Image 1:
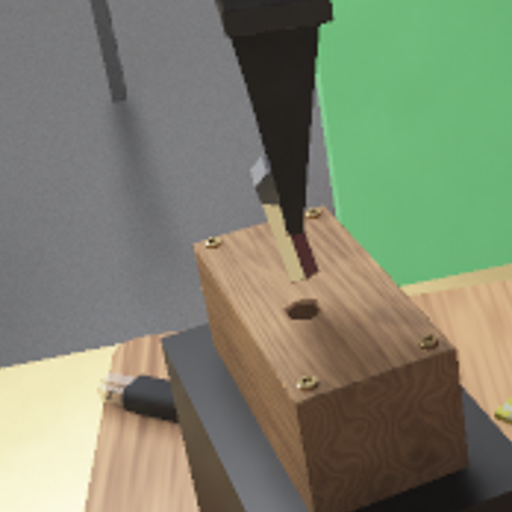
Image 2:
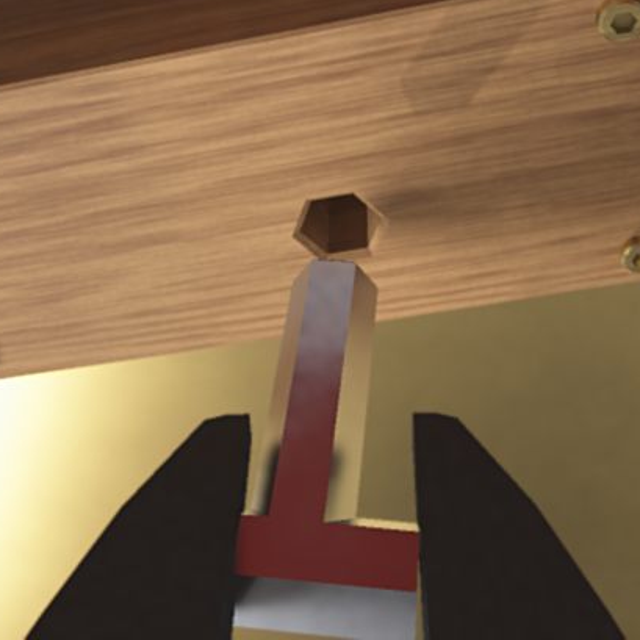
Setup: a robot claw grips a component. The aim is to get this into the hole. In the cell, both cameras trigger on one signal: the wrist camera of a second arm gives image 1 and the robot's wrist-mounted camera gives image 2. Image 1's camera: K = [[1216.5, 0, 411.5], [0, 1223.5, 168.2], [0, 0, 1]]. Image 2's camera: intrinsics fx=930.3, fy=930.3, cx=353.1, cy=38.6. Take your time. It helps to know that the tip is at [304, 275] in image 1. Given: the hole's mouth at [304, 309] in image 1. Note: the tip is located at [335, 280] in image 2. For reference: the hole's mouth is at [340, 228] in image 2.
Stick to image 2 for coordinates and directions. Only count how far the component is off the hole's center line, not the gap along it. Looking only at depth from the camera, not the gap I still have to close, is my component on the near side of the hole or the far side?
It's on the near side.

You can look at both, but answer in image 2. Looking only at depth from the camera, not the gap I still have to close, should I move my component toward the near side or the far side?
Toward the far side.

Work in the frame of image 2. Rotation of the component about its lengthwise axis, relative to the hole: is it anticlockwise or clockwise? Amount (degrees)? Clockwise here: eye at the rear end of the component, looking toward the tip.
11° clockwise

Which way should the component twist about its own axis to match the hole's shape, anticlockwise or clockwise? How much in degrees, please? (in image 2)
11° anticlockwise

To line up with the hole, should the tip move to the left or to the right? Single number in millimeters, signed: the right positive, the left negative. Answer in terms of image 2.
0.4

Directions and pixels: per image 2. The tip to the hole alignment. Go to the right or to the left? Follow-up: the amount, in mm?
0.4 mm right

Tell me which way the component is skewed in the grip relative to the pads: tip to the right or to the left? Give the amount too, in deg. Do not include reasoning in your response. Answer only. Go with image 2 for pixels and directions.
6° right

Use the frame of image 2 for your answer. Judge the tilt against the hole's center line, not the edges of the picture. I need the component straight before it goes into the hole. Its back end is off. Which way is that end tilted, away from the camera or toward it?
Away from the camera.

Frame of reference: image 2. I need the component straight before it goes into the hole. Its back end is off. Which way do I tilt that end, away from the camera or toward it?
Toward the camera.

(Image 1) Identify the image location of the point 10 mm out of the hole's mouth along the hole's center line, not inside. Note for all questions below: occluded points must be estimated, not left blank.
[298, 278]

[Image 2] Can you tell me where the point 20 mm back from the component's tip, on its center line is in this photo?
[311, 453]

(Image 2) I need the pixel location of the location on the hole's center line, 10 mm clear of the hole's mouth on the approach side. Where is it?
[339, 287]

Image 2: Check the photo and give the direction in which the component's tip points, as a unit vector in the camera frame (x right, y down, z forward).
[0.10, -0.63, 0.77]

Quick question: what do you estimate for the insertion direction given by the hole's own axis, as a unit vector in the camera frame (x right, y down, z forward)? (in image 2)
[0.00, -0.49, 0.87]

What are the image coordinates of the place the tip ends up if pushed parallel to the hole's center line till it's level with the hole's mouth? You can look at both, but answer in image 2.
[337, 217]

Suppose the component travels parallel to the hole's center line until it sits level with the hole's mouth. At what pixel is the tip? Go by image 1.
[309, 307]

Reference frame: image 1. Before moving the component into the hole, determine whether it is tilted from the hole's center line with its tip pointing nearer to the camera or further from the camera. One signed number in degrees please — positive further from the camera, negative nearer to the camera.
-6

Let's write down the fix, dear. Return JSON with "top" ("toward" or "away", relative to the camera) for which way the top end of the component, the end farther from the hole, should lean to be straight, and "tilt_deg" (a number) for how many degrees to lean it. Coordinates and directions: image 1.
{"top": "toward", "tilt_deg": 6}

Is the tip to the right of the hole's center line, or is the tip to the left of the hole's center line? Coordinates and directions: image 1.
Right

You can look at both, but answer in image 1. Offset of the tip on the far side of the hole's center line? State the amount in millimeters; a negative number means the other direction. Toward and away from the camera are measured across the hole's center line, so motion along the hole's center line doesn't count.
0.4

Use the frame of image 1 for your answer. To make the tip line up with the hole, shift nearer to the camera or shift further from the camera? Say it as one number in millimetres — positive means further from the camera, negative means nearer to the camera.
-0.4
